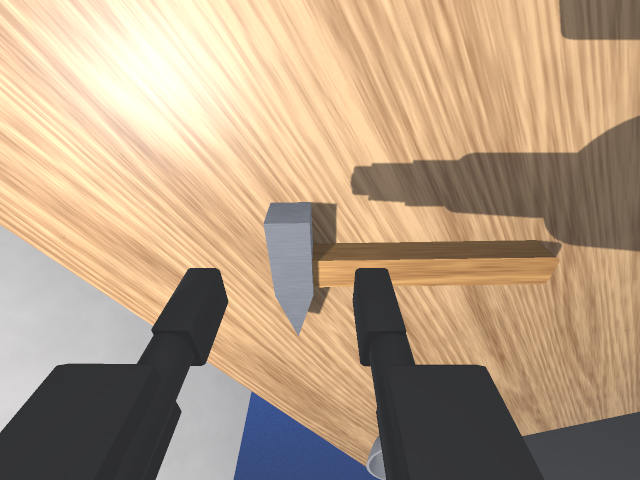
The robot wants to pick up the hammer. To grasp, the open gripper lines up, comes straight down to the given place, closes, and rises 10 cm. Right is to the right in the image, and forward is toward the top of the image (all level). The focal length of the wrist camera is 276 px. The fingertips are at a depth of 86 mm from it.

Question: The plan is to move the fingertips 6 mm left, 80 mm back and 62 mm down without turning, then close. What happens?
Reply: The fingers miss it, and close on air.
